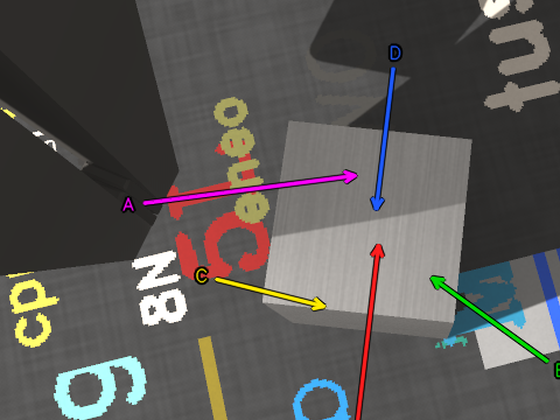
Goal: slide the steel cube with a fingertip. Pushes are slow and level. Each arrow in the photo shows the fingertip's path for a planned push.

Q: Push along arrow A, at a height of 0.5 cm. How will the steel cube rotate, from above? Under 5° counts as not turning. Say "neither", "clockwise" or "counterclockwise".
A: clockwise

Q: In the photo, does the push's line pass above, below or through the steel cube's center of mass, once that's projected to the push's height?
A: Above it

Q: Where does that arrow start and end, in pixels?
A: From (144, 203) to (354, 175)
